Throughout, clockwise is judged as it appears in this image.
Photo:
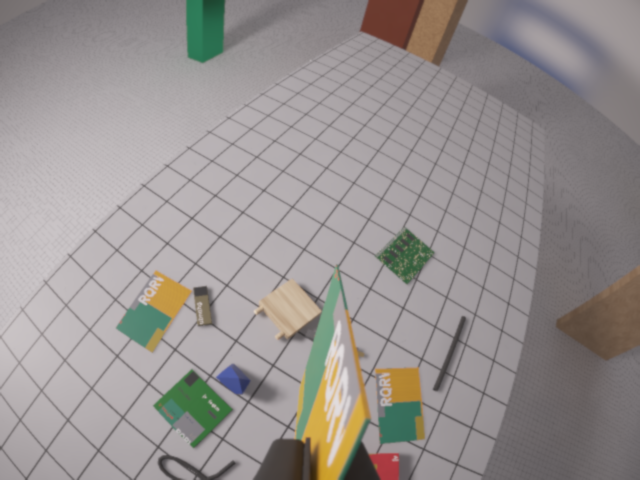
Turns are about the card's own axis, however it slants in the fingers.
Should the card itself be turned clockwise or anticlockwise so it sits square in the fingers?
anticlockwise
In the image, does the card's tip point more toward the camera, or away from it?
away
